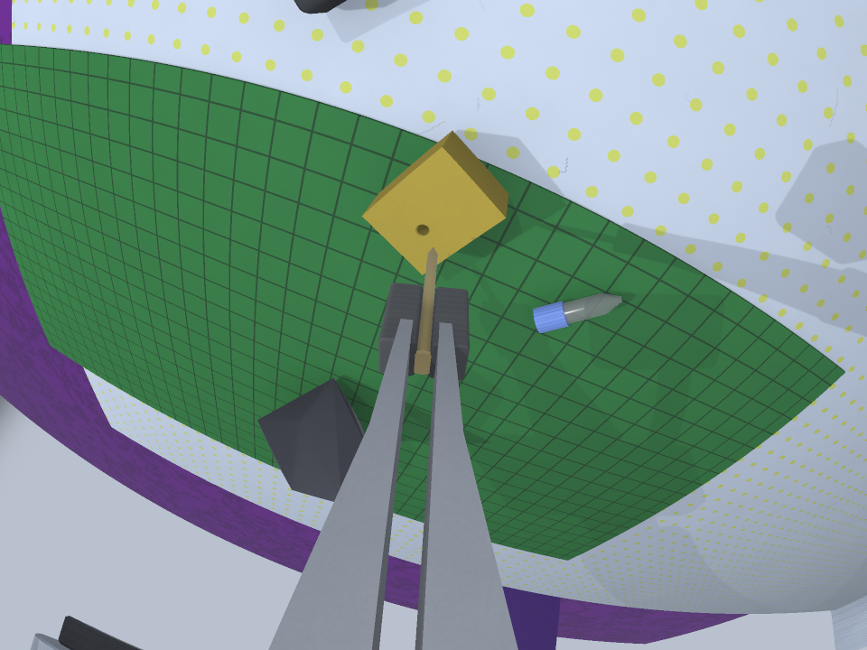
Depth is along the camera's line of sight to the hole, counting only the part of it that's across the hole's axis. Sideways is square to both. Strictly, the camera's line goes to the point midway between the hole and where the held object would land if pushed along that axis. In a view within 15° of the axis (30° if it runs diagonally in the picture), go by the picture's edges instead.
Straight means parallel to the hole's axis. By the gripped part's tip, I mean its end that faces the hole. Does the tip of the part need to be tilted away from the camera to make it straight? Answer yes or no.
no
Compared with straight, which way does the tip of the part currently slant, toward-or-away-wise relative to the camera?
Away from the camera
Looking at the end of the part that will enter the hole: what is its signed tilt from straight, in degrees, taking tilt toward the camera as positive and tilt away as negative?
-4°
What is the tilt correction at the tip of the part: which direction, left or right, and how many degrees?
Right, 8°
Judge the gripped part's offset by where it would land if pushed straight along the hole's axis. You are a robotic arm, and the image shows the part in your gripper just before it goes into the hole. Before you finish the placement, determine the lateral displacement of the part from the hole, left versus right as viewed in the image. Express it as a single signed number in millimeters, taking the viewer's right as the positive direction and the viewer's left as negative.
+5.9 mm
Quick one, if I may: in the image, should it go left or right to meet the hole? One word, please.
left
